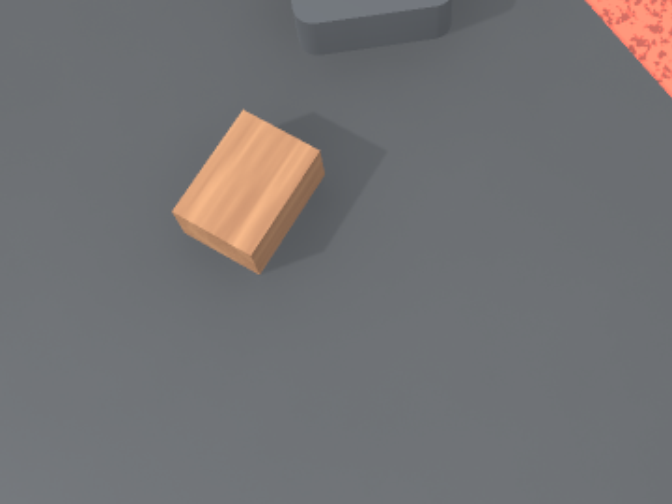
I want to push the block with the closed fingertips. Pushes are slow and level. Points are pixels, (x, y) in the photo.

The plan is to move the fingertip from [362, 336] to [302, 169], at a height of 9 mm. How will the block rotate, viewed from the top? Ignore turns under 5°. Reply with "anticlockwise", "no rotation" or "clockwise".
anticlockwise

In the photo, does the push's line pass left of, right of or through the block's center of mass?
Right of it

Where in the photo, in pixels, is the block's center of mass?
[251, 192]

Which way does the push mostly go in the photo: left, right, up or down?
up
